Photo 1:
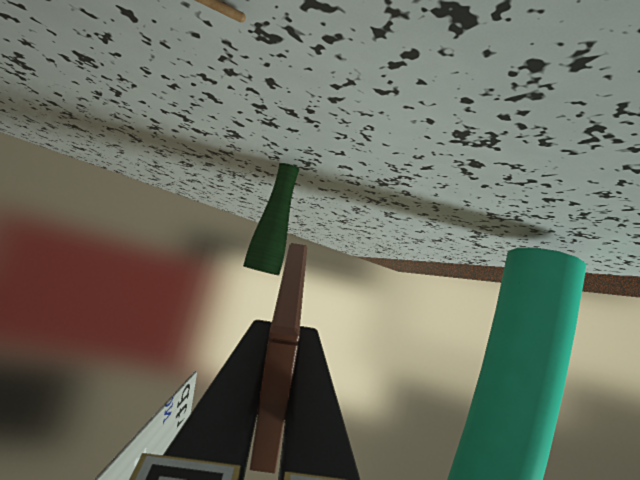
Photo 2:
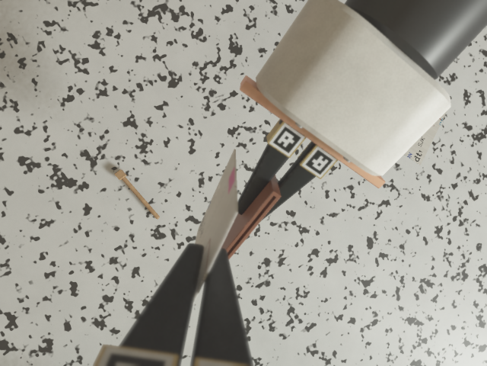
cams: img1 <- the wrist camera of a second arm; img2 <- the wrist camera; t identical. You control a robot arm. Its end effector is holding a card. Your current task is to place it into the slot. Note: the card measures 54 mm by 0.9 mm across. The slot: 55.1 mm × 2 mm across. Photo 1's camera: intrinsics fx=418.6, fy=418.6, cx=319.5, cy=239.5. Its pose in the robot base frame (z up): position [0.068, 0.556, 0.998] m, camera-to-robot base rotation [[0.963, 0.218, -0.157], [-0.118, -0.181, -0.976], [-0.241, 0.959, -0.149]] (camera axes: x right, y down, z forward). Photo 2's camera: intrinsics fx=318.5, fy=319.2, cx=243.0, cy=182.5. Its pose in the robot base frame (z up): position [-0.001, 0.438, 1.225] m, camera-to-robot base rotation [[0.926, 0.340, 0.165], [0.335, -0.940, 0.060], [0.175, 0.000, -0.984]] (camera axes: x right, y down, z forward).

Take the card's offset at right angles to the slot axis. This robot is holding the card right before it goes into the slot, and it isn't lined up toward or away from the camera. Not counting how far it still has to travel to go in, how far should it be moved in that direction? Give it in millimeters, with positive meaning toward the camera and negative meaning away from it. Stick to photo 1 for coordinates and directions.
-7.4 mm
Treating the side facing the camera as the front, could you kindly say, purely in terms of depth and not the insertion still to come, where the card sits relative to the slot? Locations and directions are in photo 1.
In front of it
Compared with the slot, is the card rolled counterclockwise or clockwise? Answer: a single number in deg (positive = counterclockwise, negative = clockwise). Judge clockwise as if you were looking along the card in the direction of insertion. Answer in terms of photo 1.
10.1
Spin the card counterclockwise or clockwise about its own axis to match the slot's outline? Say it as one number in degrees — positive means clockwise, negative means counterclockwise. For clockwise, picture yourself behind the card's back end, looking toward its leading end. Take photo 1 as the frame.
10.1
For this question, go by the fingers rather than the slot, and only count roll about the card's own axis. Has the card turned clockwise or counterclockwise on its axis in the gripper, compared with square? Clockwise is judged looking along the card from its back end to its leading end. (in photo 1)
clockwise
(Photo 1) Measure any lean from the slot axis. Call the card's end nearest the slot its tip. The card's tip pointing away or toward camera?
away
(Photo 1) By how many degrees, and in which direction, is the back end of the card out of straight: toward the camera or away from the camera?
4.9°, toward the camera
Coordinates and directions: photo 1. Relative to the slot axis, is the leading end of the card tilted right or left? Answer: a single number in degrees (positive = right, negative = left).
3.0
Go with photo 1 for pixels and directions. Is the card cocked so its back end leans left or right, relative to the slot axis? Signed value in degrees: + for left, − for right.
3.0
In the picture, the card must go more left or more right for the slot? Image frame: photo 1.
More right
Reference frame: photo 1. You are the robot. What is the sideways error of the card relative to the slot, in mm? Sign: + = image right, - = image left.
-33.8 mm
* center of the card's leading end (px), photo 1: (152, 417)
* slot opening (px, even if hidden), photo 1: (275, 392)
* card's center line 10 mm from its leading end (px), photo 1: (148, 448)
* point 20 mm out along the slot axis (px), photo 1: (266, 444)
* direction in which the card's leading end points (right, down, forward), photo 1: [0.20, -0.96, -0.20]
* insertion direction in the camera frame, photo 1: [0.16, -0.94, -0.30]
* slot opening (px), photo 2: (248, 228)
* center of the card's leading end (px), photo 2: (216, 190)
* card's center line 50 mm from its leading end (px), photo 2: (210, 230)
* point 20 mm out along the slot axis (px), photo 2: (249, 247)
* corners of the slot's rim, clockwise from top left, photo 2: (273, 196), (276, 197), (226, 258), (224, 256)
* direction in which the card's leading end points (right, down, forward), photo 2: [-0.03, -0.32, 0.95]
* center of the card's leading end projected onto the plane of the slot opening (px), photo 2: (216, 187)
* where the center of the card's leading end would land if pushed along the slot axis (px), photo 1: (153, 405)
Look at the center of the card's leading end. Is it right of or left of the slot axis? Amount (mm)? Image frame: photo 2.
left, 20.7 mm
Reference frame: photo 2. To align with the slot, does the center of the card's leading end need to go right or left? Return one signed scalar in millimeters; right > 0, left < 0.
20.7
